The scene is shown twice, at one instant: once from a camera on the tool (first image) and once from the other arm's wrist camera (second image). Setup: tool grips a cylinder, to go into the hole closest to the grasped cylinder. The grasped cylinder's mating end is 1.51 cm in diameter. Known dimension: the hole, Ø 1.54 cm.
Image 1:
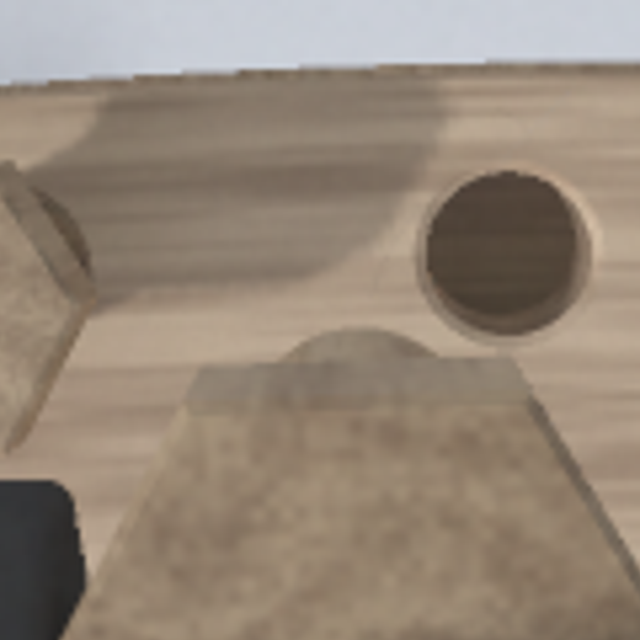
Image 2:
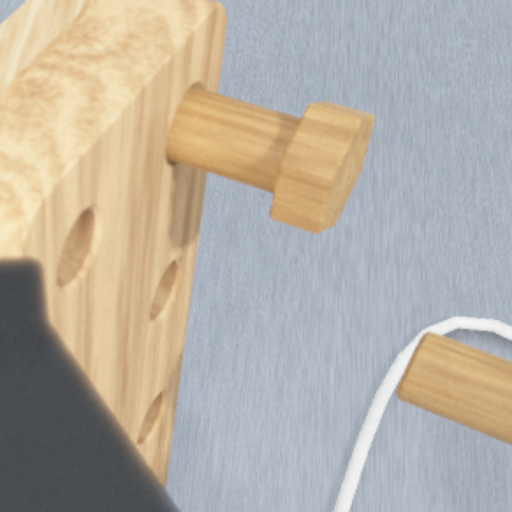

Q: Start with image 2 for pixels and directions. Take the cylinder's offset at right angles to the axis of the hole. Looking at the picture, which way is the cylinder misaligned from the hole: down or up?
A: Up
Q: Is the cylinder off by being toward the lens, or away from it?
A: Toward the lens, 14.1 mm.
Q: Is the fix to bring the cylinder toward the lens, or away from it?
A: Away from the lens, 14.1 mm.
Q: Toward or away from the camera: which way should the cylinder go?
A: Away from the camera
